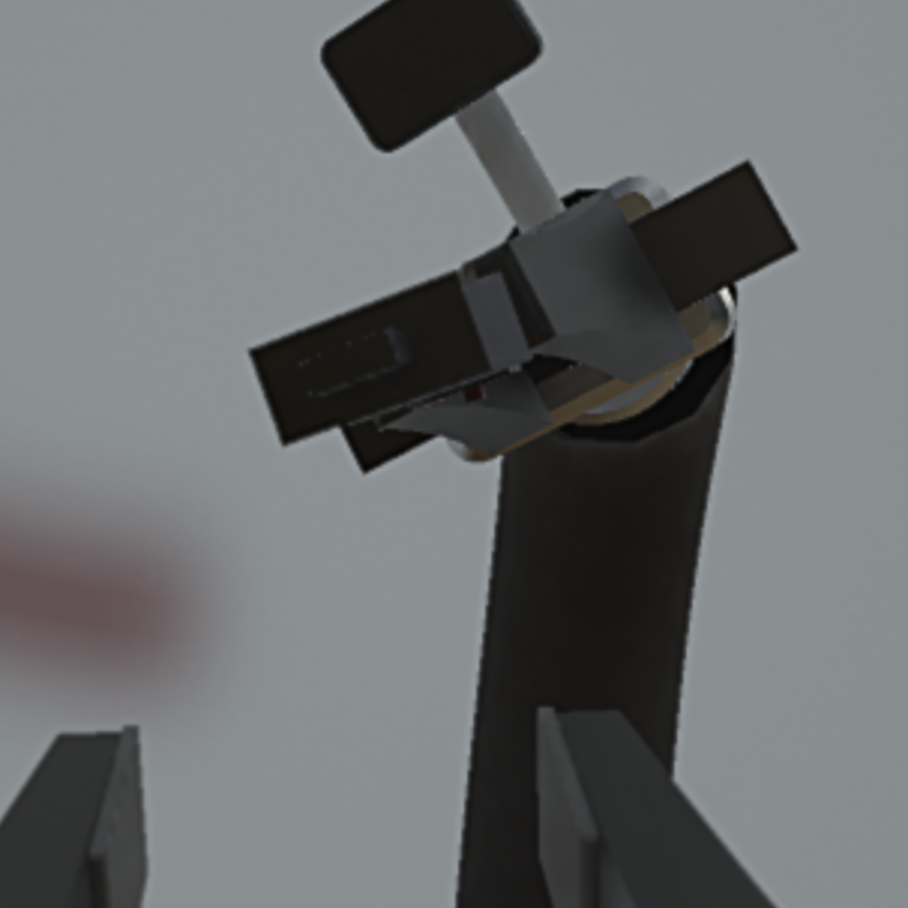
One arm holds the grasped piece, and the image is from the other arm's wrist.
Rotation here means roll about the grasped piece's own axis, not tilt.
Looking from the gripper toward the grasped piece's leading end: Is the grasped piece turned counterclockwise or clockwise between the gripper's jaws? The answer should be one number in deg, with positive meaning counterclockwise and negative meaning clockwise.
8
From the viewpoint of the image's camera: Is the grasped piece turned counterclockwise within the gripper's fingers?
No
